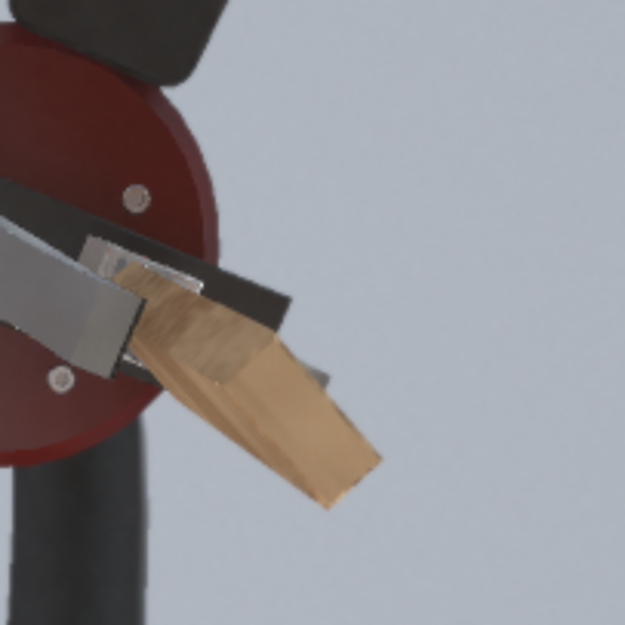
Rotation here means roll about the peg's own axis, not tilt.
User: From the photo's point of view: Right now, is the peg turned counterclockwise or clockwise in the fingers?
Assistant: Clockwise

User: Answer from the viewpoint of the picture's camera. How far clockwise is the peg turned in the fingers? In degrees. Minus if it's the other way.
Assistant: +25

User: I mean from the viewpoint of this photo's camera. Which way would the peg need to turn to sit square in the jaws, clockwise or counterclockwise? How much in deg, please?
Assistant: Counterclockwise, 25°

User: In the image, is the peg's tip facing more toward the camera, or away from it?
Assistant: Toward

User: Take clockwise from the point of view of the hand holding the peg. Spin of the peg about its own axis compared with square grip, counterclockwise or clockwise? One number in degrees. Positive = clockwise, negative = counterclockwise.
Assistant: -25
